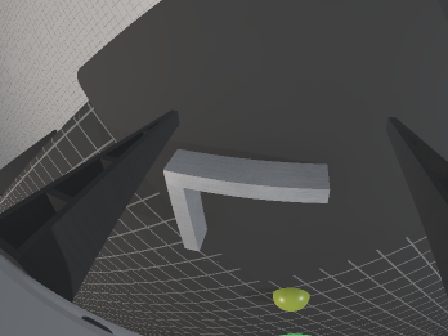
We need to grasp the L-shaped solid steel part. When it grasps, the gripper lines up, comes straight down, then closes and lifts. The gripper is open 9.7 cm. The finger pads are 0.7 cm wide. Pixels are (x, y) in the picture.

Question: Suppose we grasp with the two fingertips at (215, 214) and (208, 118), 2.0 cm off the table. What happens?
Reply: It's held firmly, and lifts cleanly.
